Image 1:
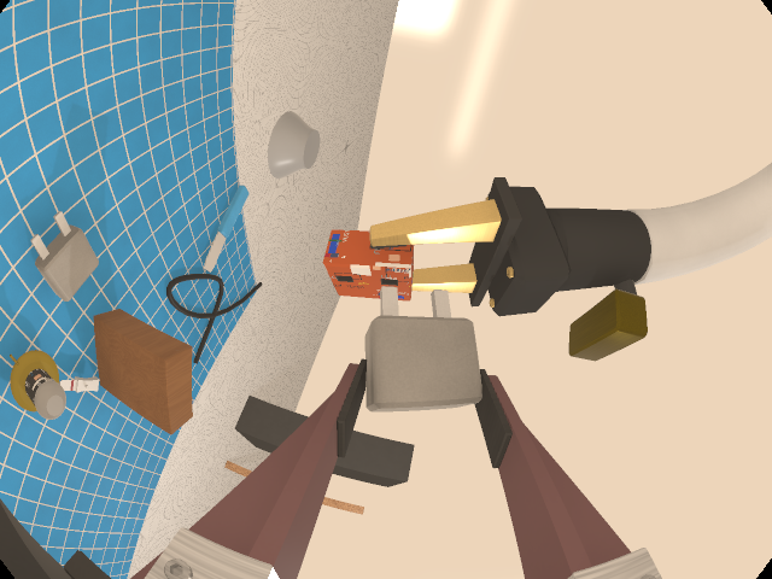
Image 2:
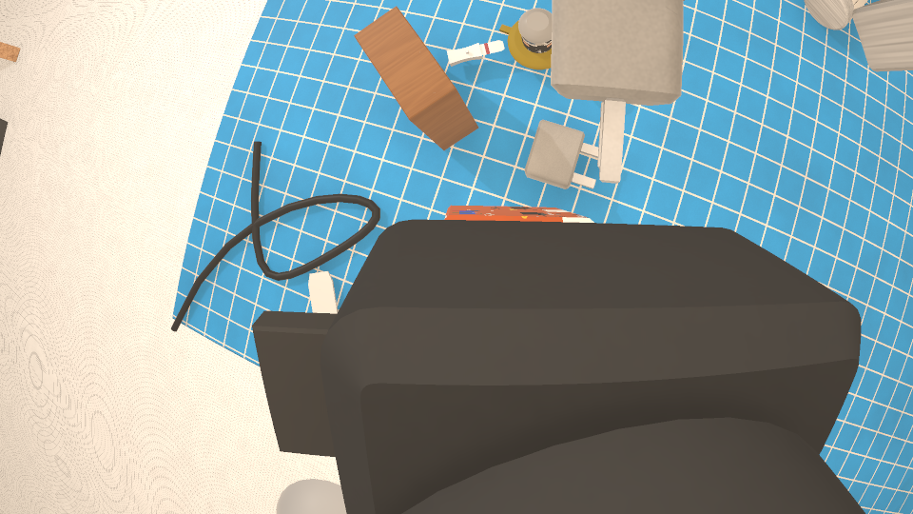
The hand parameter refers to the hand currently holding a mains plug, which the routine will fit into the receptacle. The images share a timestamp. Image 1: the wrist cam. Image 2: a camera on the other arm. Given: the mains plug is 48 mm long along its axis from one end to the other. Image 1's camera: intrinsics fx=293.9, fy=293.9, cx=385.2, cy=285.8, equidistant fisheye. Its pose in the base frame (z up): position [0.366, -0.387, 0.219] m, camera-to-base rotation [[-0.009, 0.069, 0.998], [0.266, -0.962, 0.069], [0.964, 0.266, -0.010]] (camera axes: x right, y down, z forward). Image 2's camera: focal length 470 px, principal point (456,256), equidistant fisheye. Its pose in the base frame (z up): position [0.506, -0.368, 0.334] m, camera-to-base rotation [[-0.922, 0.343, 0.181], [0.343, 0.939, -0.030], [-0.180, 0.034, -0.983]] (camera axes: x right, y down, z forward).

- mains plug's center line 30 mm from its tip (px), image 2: (613,38)
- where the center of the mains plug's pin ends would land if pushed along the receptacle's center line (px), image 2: (605,219)
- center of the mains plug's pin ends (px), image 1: (414,289)
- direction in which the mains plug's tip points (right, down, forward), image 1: [-0.04, -0.89, 0.46]

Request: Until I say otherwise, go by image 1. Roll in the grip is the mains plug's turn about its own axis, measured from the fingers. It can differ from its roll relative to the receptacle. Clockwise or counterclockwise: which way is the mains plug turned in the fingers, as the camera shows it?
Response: clockwise

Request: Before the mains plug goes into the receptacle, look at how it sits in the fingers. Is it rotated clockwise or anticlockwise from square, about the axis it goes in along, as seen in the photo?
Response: It's rotated clockwise from square.
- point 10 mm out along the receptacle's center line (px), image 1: (363,299)

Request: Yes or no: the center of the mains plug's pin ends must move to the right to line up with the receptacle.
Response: no

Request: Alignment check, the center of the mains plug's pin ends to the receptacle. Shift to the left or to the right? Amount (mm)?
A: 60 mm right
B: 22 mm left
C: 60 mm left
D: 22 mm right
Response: B

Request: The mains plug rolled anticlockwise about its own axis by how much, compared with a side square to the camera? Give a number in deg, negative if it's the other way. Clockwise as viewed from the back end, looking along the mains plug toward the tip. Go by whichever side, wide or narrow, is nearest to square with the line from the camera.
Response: -19
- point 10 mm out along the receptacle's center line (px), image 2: (527,173)

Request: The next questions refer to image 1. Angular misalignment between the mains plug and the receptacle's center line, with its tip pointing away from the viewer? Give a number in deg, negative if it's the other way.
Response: 1

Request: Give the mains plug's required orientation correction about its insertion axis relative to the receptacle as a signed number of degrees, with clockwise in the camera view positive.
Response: -16°
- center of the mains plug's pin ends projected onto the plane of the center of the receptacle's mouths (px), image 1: (416,268)
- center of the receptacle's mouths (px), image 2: (526,210)
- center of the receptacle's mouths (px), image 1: (366,280)
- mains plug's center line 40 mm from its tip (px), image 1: (422,386)
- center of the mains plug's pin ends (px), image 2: (607,173)
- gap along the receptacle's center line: 10 mm

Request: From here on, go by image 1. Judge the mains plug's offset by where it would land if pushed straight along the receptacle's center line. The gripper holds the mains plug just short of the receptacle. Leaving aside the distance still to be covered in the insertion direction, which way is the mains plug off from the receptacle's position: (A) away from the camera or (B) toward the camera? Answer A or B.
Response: B

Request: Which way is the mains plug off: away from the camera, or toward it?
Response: toward

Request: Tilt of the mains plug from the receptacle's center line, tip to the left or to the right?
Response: left

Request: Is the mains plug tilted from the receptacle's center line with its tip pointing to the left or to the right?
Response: left

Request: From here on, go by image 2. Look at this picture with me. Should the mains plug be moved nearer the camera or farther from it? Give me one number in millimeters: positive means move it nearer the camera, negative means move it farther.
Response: -20 mm

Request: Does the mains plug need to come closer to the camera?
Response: No.

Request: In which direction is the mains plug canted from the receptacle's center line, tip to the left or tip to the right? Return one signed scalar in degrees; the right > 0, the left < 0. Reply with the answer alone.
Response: -2

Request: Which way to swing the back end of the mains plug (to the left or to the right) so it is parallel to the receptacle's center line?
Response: left
